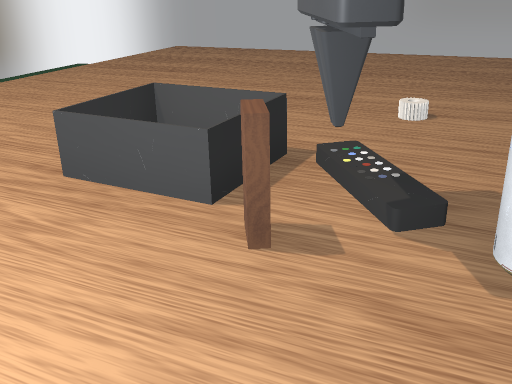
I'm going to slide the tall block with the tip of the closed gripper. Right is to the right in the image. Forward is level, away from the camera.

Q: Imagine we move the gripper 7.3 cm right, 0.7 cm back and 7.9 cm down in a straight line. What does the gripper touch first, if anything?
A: The remote
